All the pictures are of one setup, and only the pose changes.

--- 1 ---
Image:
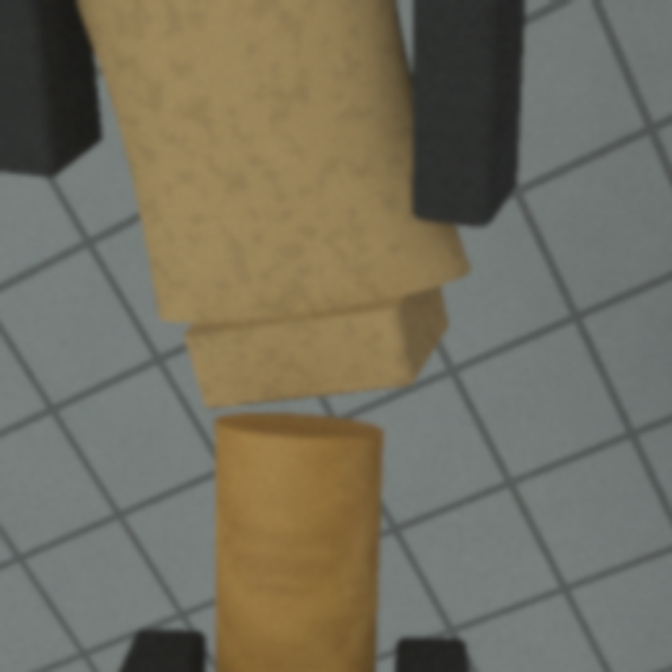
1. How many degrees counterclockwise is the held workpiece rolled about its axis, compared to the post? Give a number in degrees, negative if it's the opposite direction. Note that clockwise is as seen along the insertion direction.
0
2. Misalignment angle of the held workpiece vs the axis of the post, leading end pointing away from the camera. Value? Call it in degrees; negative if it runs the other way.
9
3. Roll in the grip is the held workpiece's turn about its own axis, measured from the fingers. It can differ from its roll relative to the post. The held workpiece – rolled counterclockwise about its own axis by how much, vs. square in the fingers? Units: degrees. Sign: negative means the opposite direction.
2
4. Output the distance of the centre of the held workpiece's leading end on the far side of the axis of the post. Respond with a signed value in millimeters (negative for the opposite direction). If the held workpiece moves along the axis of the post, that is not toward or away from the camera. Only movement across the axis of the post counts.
10.5
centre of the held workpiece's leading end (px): (329, 367)
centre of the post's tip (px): (298, 425)

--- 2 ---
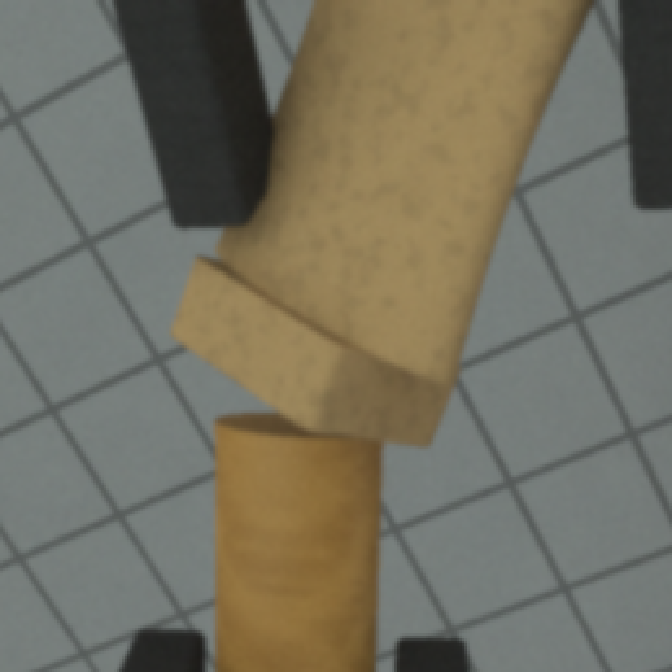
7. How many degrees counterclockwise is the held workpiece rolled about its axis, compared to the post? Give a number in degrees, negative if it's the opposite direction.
-32
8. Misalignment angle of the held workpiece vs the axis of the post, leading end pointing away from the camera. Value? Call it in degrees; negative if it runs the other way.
2
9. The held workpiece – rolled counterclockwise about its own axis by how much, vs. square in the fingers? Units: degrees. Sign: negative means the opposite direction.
-30
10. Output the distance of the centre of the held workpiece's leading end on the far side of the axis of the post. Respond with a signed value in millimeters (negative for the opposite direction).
-5.8
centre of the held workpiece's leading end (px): (298, 391)
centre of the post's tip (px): (298, 425)
